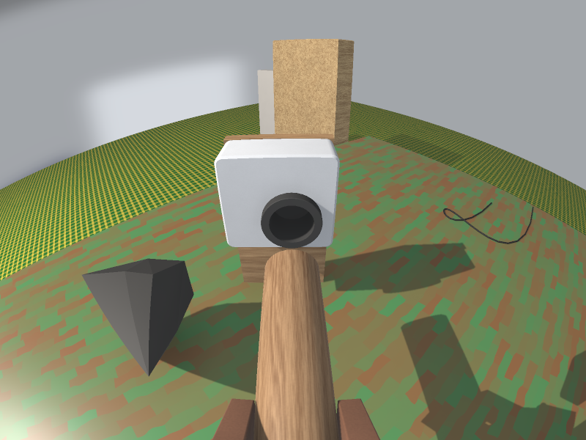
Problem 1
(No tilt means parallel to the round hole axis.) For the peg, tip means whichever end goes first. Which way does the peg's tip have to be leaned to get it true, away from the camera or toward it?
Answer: Toward

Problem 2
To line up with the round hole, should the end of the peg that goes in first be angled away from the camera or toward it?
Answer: toward

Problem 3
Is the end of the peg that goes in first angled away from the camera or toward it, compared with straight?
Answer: away

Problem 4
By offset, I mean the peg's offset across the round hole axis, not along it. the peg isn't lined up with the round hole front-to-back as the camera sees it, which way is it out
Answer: back, away from the camera

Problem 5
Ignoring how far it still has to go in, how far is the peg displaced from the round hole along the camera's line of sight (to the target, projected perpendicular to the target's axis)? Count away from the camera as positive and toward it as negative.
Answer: +2.0 mm

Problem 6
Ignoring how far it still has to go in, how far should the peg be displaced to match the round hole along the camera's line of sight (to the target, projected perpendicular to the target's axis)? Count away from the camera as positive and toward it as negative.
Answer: -2.0 mm
